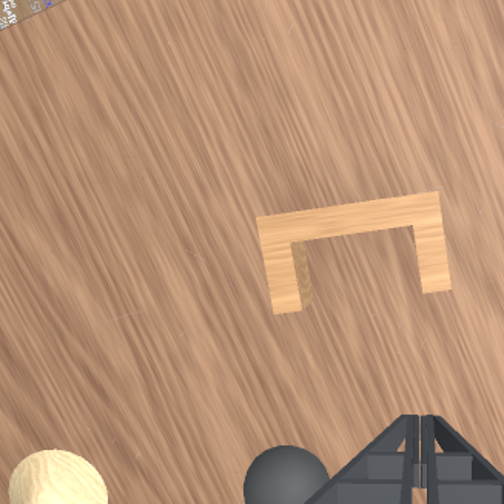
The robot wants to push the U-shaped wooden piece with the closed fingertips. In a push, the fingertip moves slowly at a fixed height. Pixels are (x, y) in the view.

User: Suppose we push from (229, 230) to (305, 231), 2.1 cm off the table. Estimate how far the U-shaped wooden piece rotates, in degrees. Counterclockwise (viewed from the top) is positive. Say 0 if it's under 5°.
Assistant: 0
